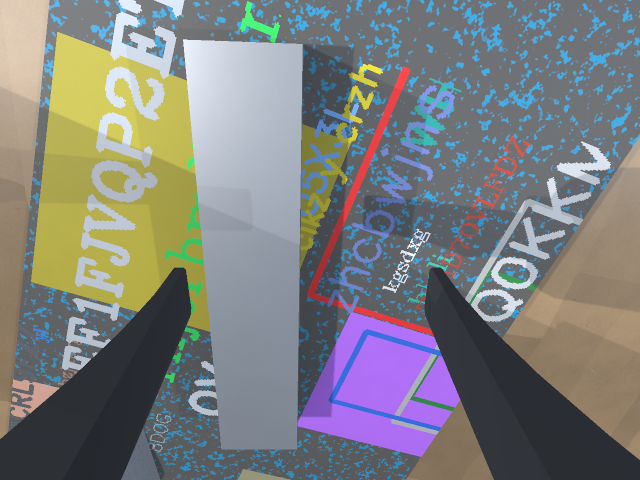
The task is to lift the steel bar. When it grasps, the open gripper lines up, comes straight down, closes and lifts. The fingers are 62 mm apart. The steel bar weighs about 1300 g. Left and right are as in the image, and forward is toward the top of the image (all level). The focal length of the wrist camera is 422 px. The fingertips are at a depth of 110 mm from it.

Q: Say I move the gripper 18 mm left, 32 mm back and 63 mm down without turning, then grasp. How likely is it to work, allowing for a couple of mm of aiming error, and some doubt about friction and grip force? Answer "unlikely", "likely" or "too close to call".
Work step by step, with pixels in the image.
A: Open fingertips: [194, 276] and [340, 276]
Their height above the table: 14 mm
Way in: clear.
The fingers overlap it by 12 mm from their tips.
Width at the pads: 36 mm
Once gripped, the pads press on it head-on.
Weight: about 1300 g
Center of mass: [256, 276], 1 mm horizontally from the middle of where it's gripped
The pads can hold that.
Answer: likely
